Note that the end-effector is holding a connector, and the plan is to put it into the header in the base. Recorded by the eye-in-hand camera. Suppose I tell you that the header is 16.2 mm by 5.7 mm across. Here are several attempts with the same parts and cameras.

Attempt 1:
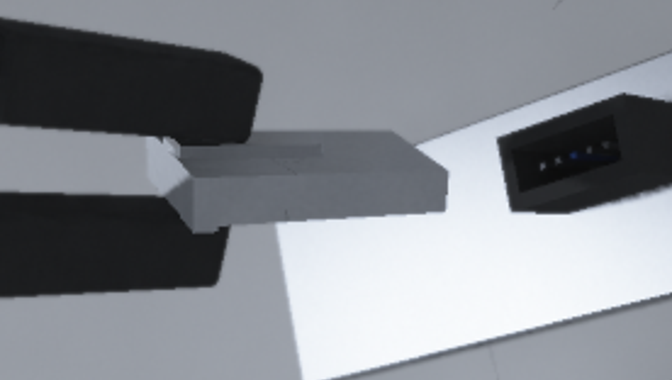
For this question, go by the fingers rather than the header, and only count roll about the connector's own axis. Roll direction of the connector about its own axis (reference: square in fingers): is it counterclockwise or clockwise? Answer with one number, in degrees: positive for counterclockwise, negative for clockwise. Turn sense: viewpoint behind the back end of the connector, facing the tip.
-2

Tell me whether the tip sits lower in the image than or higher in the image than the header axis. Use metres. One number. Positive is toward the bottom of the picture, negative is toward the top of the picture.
+0.0031

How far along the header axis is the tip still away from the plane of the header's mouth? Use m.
0.0118 m

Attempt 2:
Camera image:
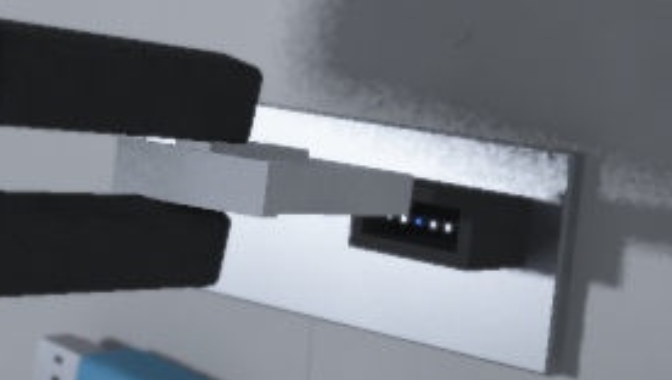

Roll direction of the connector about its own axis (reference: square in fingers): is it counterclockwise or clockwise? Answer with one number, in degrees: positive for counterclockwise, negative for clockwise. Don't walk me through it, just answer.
+10

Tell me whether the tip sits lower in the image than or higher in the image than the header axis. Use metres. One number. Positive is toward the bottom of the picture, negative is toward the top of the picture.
-0.0045

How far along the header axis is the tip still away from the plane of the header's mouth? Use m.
0.0093 m

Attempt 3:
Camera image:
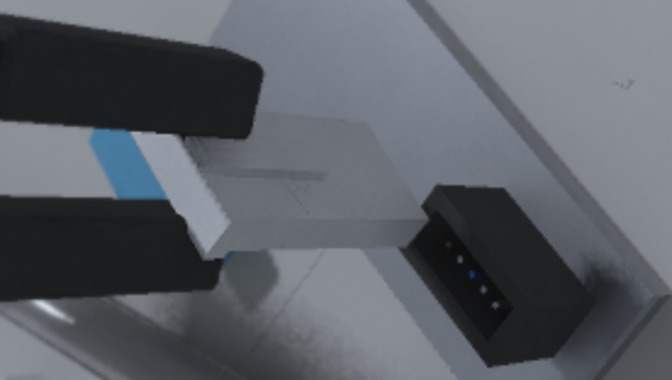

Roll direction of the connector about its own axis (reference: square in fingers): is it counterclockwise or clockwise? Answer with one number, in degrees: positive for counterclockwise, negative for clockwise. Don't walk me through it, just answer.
-30

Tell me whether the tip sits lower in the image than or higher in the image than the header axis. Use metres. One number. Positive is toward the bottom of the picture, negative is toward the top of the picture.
-0.0107

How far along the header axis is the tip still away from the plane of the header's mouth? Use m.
0.0002 m

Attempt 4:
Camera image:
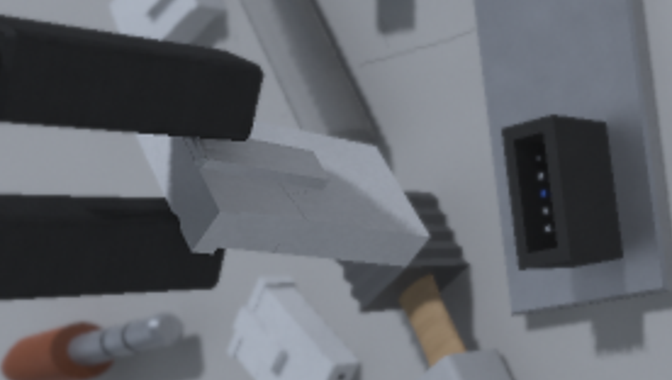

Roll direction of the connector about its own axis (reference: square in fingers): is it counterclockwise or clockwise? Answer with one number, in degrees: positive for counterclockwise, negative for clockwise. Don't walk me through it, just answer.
-26

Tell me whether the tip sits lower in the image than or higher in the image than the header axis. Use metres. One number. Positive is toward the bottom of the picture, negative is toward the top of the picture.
+0.0023

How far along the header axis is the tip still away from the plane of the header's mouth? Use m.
0.0233 m
